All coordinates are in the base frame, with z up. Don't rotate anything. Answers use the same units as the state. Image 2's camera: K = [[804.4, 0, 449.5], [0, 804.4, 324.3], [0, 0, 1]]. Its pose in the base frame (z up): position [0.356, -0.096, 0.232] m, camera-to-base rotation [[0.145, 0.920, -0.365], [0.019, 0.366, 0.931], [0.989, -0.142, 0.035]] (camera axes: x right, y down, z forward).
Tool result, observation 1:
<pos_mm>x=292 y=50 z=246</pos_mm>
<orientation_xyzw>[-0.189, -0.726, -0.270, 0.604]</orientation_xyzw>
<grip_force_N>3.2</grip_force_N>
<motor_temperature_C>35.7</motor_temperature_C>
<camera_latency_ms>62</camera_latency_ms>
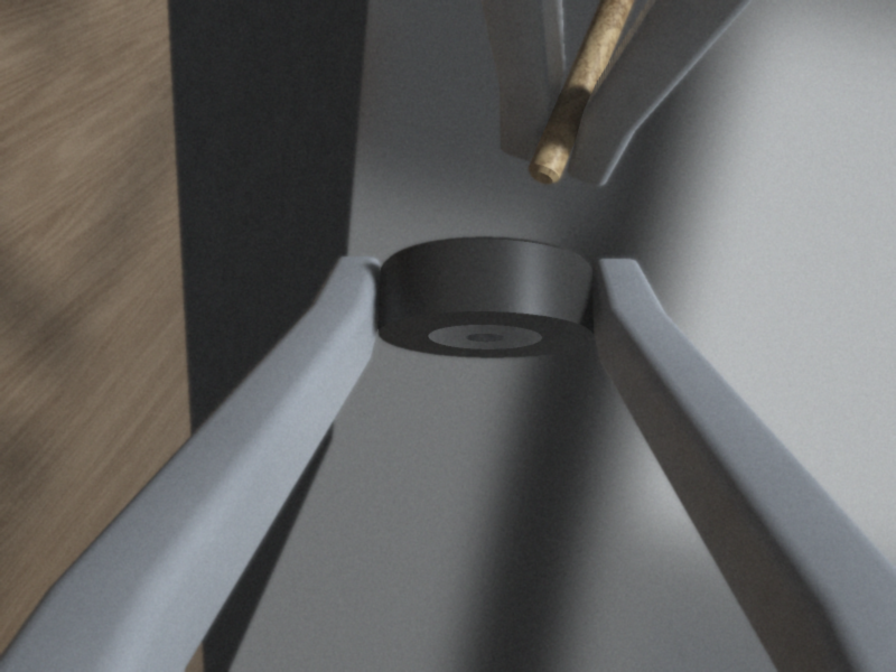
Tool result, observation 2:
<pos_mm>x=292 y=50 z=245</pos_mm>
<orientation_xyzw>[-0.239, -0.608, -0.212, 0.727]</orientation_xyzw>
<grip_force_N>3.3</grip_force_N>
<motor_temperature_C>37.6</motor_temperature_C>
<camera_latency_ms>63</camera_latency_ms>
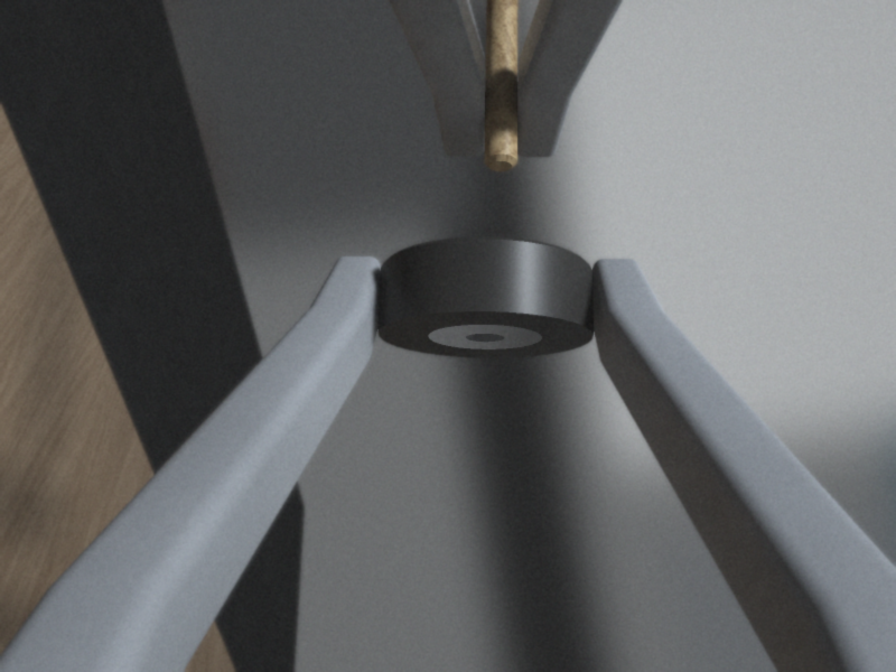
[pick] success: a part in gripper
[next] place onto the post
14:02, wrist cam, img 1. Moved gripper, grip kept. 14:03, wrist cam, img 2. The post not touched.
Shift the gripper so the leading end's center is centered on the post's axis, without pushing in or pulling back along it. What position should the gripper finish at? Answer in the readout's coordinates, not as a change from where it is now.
x=292 y=52 z=248
